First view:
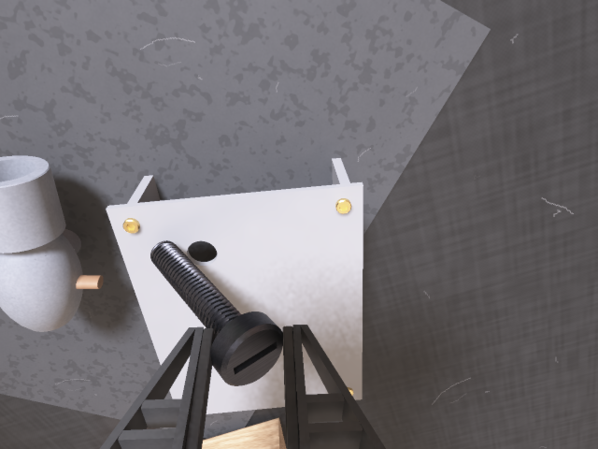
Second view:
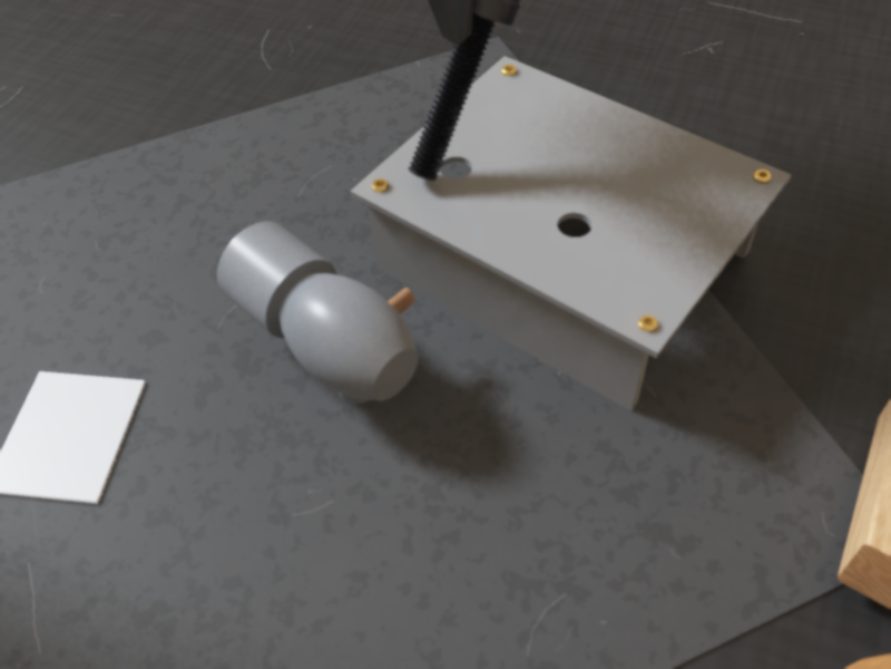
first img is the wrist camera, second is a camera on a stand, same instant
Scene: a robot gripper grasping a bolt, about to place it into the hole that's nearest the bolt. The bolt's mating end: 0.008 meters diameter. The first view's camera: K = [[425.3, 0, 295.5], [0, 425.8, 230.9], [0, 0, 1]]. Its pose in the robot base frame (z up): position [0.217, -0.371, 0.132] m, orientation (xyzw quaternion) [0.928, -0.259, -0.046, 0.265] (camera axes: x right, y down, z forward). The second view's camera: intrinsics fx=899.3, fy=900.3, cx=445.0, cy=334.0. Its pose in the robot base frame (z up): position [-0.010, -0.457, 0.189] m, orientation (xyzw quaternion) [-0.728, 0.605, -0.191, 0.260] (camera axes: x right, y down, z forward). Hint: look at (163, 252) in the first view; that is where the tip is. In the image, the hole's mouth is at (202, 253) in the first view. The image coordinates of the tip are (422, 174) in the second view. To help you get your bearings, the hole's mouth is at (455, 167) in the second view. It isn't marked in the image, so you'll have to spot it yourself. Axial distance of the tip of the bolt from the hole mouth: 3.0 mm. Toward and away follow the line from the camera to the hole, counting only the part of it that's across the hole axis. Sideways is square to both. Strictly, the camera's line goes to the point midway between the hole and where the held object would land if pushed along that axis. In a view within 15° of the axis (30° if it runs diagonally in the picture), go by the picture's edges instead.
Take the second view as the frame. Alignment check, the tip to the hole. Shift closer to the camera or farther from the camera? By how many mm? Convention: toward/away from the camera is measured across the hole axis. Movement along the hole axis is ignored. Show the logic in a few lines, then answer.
The second view: tip at (422, 174), hole at (455, 167)
The first view: tip at (163, 252), hole at (202, 253)
Let g be the gap along the axis, d the offset away from the second view's camera, and s the offset to the right in the second view
s ≈ -8.8 mm
In the second view it looks -1.4 mm out along the axis: 0.74 g + 0.67 d + 0.02 s = -1.4
In the first view it looks 2.1 mm out along the axis: 0.57 g - 0.72 d + 0.39 s = 2.1
Solving: g = 3.1 mm, d = -5.2 mm
Answer: 5.2 mm farther
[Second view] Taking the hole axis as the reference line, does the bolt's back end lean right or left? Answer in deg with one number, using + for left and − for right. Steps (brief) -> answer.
Tip at (422, 174)
30 mm back along its center line: (464, 60)
If it were straight, that would be at (414, 75)
The difference has a component of 51.4 px right
At about 4.26 px/mm, that's 51.4 / 4.26 = 12.1 mm
Its back end leans asin(12.1 / 30) = 24° that way, so its tip points left
Answer: -24
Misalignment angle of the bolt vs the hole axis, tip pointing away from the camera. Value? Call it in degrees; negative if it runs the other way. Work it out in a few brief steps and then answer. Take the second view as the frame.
If it were straight, the bolt would be seen about 48° from end-on
It's seen about 75° from end-on
Its back end leans 75 - 48 = 27° farther from the camera, so its tip points closer to the camera
Answer: -27
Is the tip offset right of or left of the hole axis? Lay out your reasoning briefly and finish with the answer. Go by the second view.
Tip at (422, 174), hole at (455, 167)
Gap along the axis ≈ 3.0 mm
Pushed straight in, it lands at (422, 183)
Its miss has a component of 34.0 px left
Scale that way ≈ 3.86 px/mm
Offset = 34.0 / 3.86 = 8.8 mm
Answer: Left
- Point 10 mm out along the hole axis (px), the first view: (197, 274)
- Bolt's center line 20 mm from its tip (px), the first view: (196, 289)
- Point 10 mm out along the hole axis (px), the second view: (454, 137)
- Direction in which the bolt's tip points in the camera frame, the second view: [-0.35, 0.84, 0.41]
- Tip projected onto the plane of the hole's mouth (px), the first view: (165, 246)
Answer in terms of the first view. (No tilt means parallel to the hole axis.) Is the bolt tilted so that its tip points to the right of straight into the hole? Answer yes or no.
no
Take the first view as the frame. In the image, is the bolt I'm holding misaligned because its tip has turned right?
No
